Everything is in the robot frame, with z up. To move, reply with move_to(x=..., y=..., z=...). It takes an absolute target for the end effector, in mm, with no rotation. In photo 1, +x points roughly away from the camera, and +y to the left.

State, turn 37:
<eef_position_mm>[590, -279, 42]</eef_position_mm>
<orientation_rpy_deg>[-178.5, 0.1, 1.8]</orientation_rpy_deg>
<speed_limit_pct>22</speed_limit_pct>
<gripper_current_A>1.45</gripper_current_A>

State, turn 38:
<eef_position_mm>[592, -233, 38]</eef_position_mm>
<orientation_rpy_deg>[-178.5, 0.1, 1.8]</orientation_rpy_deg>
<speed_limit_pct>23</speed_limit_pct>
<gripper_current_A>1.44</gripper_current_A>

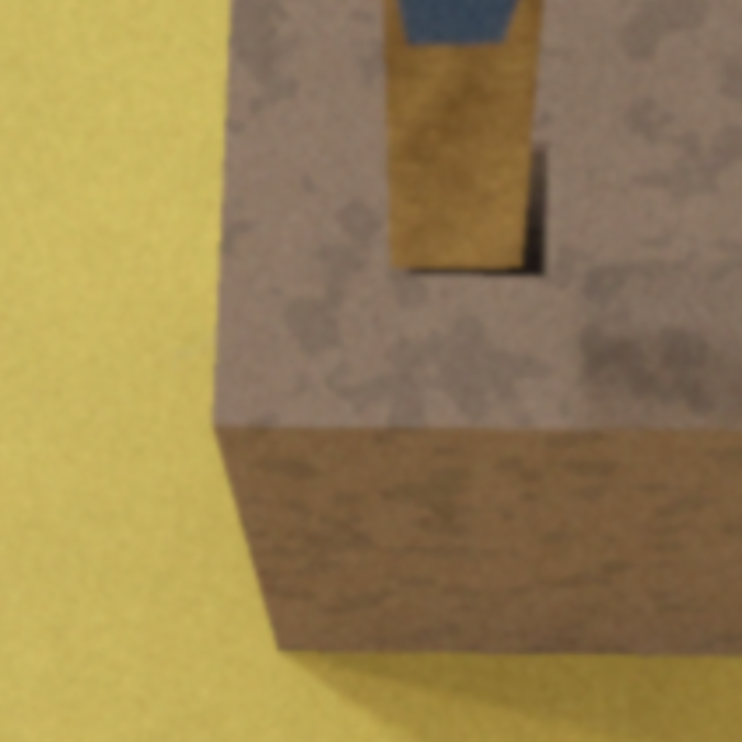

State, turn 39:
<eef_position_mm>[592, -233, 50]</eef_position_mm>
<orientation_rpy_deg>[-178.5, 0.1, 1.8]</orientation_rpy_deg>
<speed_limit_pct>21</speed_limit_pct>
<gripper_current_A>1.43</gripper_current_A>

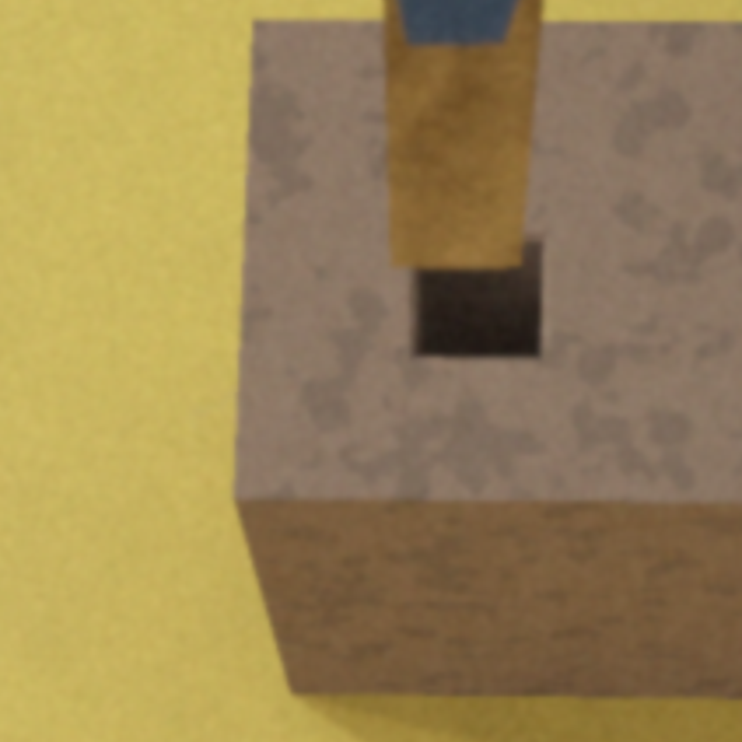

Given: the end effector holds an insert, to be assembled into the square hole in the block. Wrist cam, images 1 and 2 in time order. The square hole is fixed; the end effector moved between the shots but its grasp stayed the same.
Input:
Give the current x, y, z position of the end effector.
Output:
[592, -233, 50]
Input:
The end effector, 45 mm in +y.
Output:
move_to(x=592, y=-188, z=50)
